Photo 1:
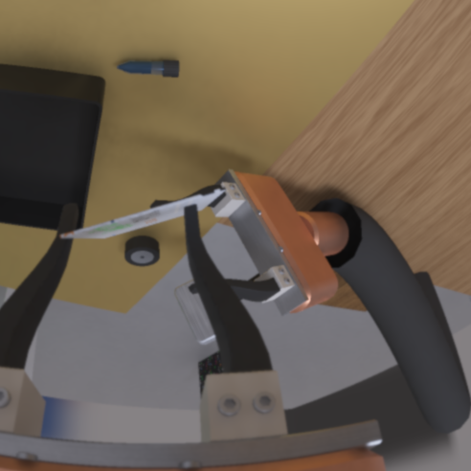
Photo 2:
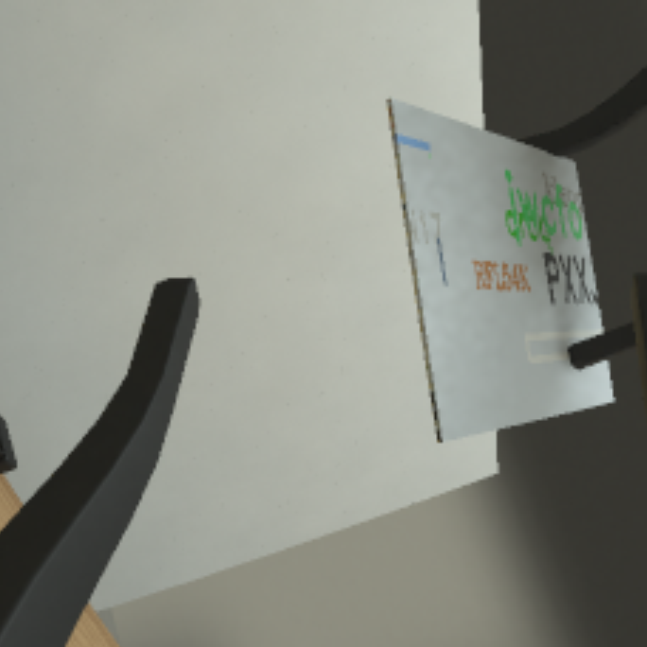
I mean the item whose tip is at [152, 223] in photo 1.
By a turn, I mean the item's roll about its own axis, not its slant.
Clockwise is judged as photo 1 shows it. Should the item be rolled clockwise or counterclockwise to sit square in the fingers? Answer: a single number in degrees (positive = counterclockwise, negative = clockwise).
-16

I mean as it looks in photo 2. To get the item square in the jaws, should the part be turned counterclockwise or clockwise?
Counterclockwise
